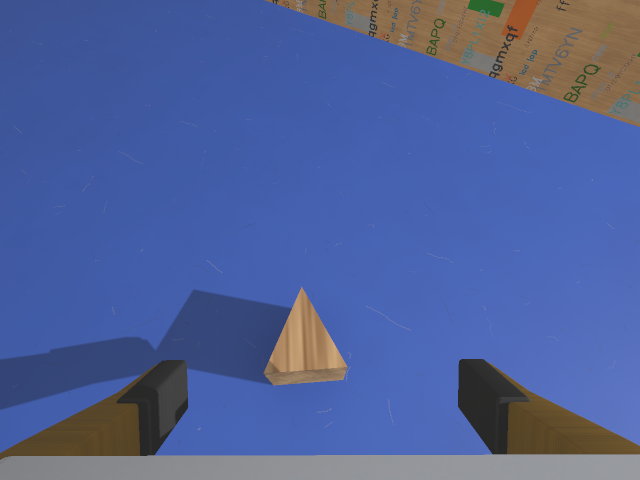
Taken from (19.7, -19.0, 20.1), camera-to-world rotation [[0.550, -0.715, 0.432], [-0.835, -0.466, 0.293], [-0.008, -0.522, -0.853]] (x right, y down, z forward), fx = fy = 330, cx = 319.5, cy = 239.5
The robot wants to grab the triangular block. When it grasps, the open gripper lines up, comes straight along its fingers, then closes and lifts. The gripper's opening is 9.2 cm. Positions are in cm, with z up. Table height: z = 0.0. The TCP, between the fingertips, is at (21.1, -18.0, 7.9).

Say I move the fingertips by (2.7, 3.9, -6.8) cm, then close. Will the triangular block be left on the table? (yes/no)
no
